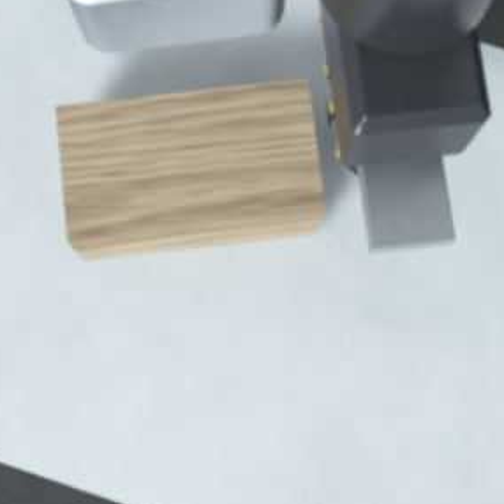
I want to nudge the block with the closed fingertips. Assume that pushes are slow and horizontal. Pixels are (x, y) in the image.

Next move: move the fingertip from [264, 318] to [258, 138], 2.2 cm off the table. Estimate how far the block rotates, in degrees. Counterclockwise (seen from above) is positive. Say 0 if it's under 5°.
41
